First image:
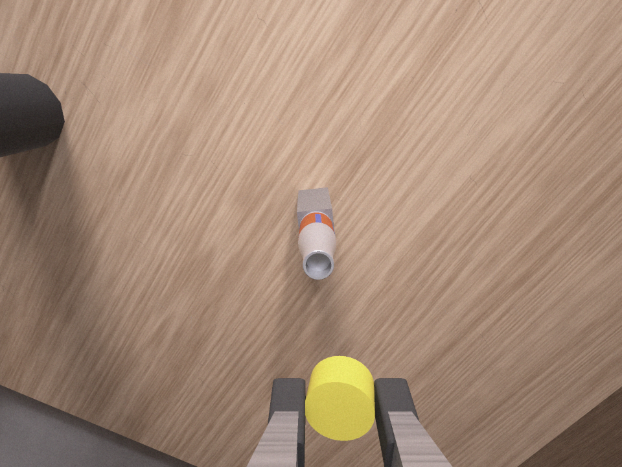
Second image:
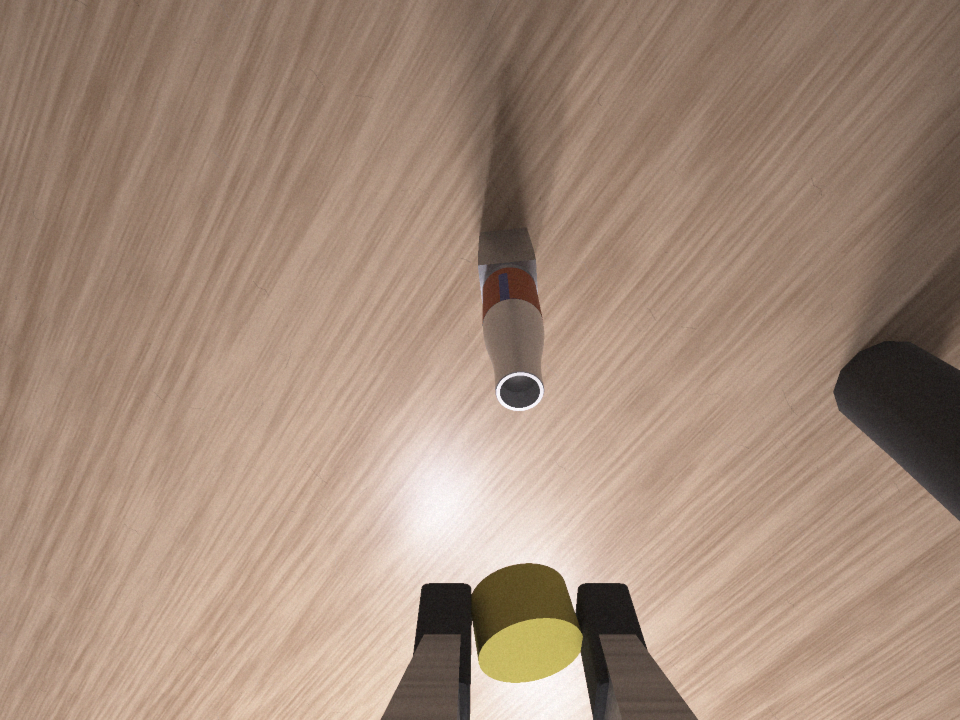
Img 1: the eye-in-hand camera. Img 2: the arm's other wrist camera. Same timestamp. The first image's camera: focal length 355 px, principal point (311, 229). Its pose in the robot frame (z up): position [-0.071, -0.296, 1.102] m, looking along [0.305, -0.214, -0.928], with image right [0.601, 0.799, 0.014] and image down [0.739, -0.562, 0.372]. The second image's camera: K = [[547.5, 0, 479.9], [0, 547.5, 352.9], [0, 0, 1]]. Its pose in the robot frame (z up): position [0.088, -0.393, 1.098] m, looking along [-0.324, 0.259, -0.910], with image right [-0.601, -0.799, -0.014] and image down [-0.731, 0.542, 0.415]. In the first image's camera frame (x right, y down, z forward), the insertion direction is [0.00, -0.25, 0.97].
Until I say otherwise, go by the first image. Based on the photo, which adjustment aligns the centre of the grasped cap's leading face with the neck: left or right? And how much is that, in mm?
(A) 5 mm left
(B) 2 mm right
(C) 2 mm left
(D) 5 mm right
A

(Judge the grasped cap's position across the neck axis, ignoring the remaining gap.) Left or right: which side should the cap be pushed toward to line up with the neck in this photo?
left

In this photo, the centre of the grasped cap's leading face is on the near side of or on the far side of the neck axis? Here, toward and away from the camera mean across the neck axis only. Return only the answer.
Far side

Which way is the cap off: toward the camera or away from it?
Away from the camera, 9 mm.

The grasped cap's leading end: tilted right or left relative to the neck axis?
Right

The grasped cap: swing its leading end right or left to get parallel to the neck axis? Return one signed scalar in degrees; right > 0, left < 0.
-9
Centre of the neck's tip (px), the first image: (318, 265)
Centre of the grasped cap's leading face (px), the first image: (341, 383)
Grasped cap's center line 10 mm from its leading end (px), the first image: (339, 405)
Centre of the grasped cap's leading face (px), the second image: (517, 595)
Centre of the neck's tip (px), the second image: (519, 392)
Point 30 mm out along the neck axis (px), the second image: (525, 449)
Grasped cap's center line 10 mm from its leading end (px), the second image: (528, 639)
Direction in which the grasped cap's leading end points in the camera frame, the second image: [-0.15, -0.50, 0.85]
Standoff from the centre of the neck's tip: 86 mm
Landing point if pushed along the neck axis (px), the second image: (503, 371)
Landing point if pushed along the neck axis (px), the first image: (329, 280)
